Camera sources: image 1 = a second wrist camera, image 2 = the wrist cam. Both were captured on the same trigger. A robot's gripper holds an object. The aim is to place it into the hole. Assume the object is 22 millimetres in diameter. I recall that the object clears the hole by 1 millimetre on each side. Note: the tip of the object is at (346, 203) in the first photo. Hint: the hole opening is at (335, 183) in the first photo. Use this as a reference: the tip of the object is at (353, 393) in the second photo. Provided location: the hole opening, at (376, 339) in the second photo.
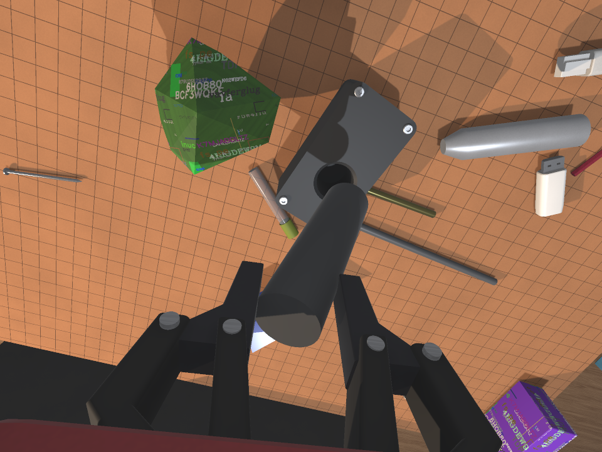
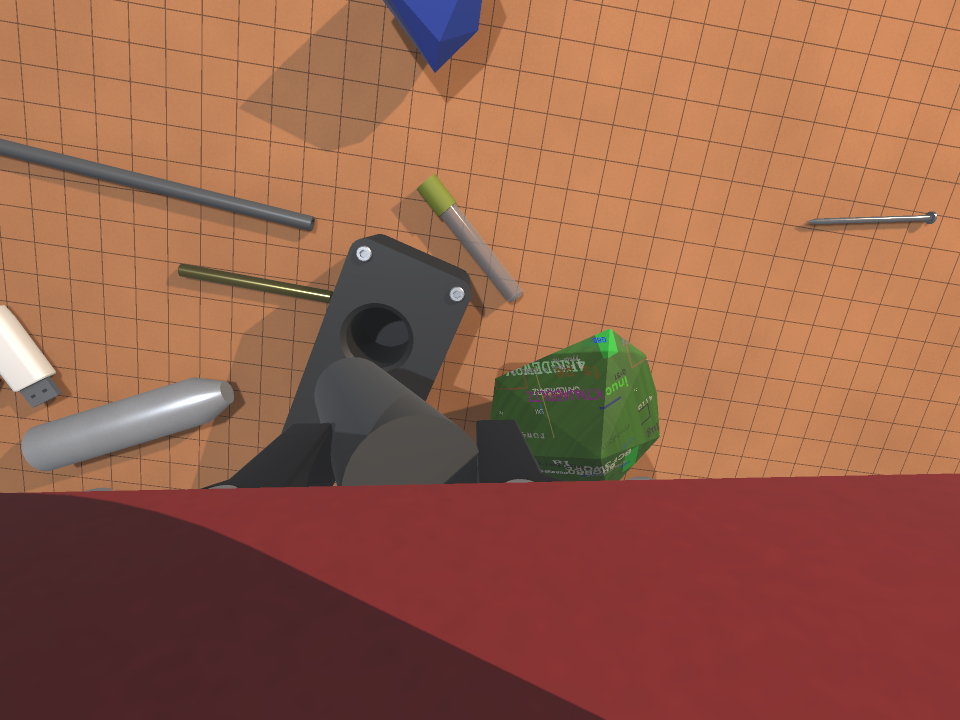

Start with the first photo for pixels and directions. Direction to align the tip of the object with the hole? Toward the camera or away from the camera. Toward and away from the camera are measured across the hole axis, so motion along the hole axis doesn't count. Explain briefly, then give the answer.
The first photo: tip at (346, 203), hole at (335, 183)
The second photo: tip at (353, 393), hole at (376, 339)
Let g be the gap along the axis, d the offset away from the first photo's camera, and s the offset to the right in the first photo
s ≈ 2.3 mm
In the first photo it looks 11.2 mm out along the axis: 0.34 g + 0.94 d - 0.02 s = 11.2
In the second photo it looks 17.3 mm out along the axis: 0.29 g - 0.4 d + 0.87 s = 17.3
Solving: g = 46.2 mm, d = -4.7 mm
Answer: Away

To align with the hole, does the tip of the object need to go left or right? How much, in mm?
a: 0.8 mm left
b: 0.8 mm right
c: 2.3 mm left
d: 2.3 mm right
c

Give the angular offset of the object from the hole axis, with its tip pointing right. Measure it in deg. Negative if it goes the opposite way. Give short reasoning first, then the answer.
Tip at (346, 203)
50 mm back along its center line: (316, 261)
If it were straight, that would be at (363, 254)
The difference has a component of 47.2 px left
At about 2.69 px/mm, that's 47.2 / 2.69 = 17.5 mm
Its rear end leans asin(17.5 / 50) = 20° that way, so its tip points right
Answer: 20
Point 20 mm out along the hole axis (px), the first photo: (338, 194)
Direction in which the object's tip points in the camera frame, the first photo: [0.34, -0.50, 0.80]
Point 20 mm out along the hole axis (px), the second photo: (367, 353)
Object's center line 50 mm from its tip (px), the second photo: (381, 435)
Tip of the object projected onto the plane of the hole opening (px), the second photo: (378, 352)
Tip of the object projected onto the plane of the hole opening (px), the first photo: (336, 175)

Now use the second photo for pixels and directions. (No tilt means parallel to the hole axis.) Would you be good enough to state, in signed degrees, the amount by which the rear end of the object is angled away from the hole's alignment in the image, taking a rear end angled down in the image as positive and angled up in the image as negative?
-9°
